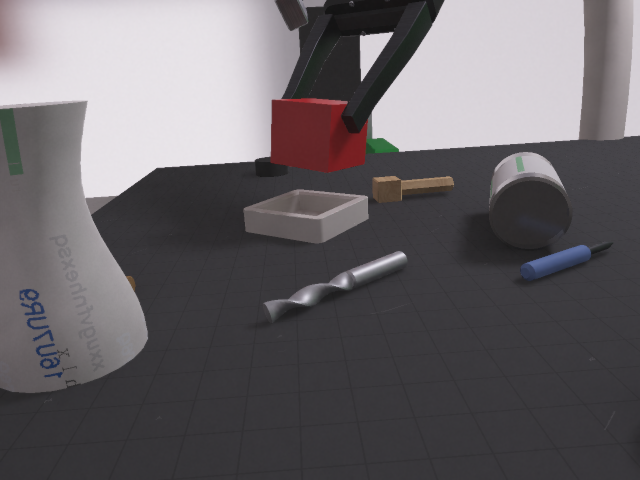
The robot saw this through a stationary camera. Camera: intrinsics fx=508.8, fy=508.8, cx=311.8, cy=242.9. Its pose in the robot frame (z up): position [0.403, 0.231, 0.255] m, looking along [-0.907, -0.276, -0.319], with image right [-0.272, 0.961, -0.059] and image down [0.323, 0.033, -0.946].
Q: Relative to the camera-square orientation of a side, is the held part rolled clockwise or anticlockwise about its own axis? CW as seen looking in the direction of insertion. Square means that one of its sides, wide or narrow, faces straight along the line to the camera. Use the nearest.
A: Clockwise
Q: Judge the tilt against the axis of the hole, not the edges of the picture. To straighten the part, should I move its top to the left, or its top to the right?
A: Top to the left
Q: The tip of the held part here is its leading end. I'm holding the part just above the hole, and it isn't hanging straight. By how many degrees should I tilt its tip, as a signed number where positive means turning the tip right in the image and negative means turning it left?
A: 6°
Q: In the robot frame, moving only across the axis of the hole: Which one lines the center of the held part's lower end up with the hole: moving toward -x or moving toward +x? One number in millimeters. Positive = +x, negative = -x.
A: 17.5
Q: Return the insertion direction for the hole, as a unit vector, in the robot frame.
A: [0.00, 0.00, -1.00]
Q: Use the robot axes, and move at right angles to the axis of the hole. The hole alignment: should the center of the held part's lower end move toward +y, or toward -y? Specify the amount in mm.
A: -y, 6.6 mm
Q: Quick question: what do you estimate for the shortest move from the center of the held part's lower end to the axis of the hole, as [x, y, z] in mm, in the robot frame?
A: [17.5, -6.6, 0.0]
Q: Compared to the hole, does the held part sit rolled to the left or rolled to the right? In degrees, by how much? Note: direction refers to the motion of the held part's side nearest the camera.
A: 0 degrees
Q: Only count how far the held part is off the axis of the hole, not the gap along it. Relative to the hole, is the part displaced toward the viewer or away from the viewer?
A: Away from the viewer
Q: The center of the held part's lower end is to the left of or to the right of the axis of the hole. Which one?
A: Right
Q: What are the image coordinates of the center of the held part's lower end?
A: x=318, y=163
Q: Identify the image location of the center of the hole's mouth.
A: x=306, y=202
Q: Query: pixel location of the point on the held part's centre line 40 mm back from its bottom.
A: x=320, y=112
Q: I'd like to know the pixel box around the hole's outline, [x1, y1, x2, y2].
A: [256, 191, 355, 215]
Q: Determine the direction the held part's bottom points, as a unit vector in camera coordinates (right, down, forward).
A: [-0.04, 0.95, 0.32]
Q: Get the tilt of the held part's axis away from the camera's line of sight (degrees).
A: 80 degrees
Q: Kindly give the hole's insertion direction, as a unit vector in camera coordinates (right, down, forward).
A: [0.06, 0.95, 0.32]
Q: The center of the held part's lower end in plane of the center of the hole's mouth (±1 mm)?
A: No
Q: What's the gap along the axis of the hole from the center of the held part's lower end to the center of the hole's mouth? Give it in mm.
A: 27.8 mm
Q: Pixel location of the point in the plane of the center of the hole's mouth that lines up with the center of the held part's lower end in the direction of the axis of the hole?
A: x=320, y=197
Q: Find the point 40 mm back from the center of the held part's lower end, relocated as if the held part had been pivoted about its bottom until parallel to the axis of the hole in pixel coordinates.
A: x=315, y=112
